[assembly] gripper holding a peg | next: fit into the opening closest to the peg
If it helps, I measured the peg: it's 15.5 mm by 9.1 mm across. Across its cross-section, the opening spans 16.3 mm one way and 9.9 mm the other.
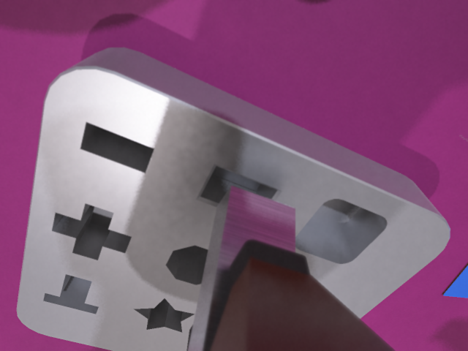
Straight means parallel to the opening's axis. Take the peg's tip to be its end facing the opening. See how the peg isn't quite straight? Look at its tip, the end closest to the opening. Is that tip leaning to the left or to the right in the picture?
Right
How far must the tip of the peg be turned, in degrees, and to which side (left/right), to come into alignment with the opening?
8 degrees, left
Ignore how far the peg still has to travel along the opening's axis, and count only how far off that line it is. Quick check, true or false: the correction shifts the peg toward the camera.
False
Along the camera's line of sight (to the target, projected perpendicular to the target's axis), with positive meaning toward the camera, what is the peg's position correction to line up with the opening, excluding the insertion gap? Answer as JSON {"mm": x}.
{"mm": -0.7}
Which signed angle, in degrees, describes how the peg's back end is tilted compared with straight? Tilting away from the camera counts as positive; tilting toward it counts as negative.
+16°
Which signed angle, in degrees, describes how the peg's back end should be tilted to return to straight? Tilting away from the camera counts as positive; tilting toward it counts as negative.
-16°
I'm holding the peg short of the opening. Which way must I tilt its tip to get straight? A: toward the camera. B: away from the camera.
B
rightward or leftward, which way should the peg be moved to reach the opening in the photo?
leftward
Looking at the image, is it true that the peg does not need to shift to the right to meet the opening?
Yes
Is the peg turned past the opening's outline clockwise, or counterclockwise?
counterclockwise
